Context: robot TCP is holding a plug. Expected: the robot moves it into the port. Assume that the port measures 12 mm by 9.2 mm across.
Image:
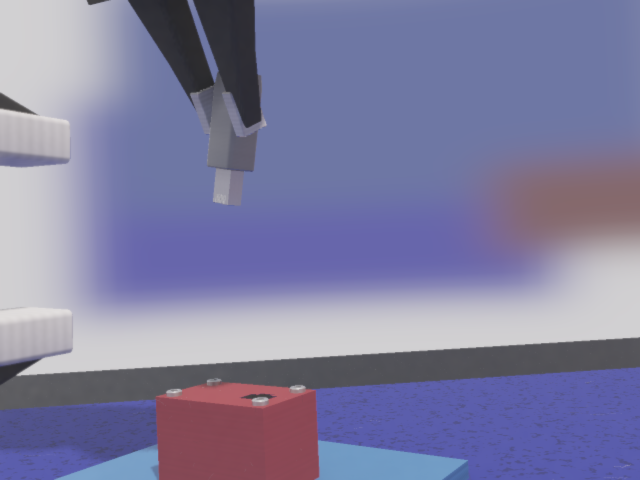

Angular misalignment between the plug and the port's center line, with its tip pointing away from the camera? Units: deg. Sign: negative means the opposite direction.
+8
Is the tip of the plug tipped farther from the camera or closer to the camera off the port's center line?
farther
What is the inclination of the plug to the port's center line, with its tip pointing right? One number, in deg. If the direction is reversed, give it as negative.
-8
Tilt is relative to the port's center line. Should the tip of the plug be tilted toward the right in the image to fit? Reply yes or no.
yes
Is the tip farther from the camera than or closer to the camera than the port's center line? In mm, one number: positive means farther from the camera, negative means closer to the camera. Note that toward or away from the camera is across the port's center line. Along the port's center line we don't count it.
+13.4
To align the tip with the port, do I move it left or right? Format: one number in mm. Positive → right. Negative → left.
+9.6
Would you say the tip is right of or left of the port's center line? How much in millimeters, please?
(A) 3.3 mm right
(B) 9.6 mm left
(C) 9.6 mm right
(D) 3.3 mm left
B
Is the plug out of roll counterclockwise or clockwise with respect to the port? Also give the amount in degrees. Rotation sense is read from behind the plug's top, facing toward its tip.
clockwise, 16°
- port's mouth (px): (258, 397)
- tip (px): (226, 204)
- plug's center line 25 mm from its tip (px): (232, 145)
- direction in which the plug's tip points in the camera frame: [-0.11, 0.99, 0.10]
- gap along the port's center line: 80.5 mm
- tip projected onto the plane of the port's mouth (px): (234, 392)
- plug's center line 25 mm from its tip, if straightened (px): (224, 146)
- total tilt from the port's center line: 11°
